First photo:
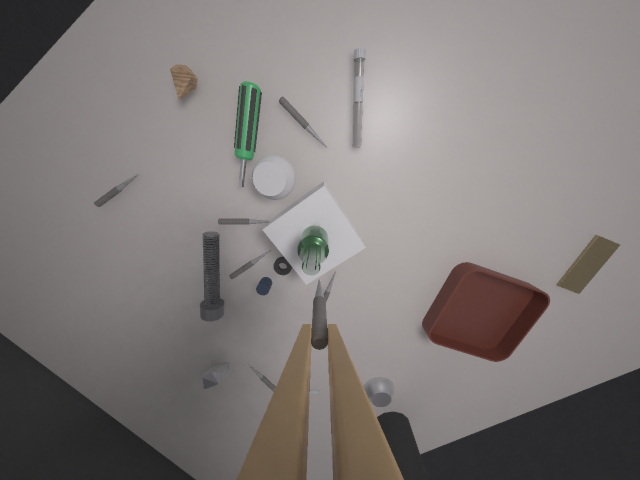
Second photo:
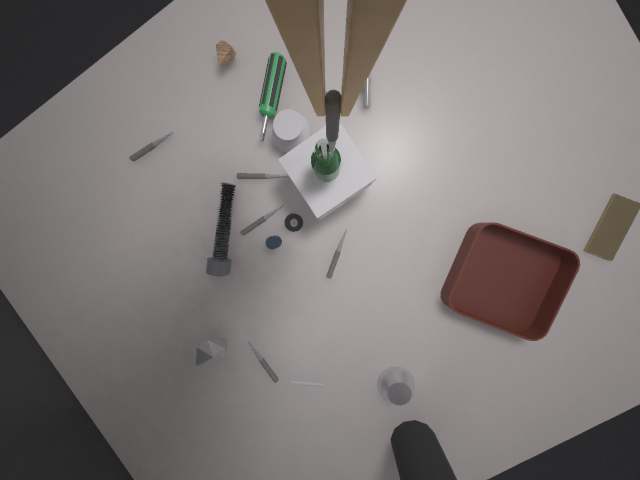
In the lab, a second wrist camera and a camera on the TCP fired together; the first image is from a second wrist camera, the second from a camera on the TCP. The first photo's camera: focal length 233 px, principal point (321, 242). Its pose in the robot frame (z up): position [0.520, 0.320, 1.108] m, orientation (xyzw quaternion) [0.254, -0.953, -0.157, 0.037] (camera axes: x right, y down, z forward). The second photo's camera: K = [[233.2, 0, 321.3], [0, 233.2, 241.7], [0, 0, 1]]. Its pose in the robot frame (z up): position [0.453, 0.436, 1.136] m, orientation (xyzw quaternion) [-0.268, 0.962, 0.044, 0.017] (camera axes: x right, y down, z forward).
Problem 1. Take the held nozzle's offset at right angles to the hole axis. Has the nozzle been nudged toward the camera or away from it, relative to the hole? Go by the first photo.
Away from it

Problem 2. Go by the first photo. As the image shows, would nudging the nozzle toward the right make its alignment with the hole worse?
Yes

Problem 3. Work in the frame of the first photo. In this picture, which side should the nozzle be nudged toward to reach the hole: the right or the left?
It should be nudged toward the left.
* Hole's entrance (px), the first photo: (311, 267)
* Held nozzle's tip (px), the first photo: (319, 280)
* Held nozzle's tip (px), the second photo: (331, 155)
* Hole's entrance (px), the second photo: (324, 147)
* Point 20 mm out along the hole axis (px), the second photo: (322, 138)
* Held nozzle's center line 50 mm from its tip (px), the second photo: (332, 120)
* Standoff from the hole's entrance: 6.0 mm
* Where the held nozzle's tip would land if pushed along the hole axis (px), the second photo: (331, 157)
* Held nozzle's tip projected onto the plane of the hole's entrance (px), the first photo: (319, 276)

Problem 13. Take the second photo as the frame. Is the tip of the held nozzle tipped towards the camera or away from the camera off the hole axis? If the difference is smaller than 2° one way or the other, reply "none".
Towards

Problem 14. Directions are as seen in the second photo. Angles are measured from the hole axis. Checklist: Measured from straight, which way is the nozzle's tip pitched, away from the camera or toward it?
The tip is pitched 5° toward the camera.
